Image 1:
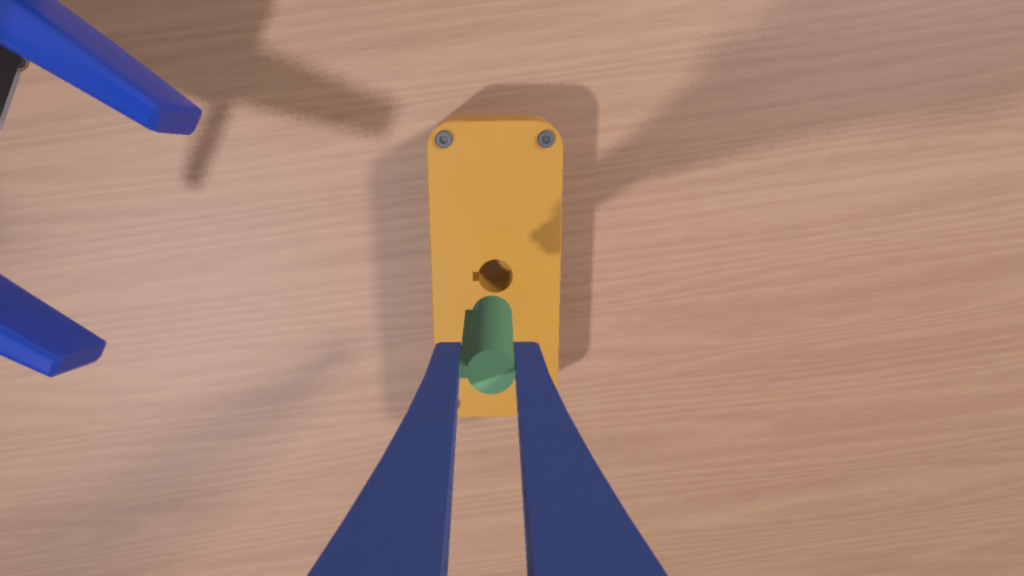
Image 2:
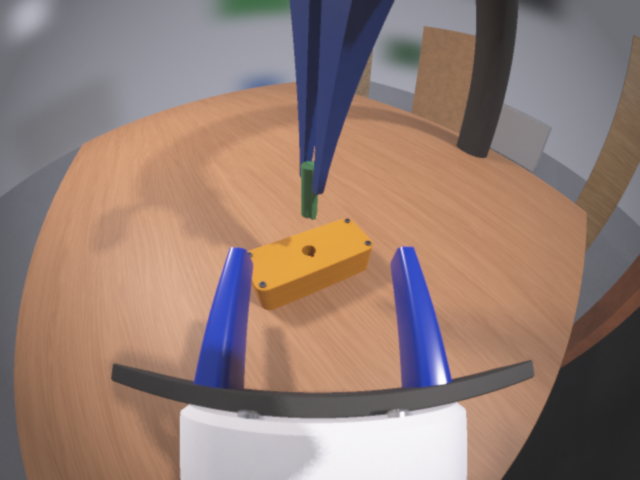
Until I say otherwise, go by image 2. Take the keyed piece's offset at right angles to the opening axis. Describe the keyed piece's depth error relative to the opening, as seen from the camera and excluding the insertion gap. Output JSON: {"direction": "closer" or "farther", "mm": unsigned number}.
{"direction": "closer", "mm": 1}
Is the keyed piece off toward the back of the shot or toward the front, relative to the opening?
Toward the front
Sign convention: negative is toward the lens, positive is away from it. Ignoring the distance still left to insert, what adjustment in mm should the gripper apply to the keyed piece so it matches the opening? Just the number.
1
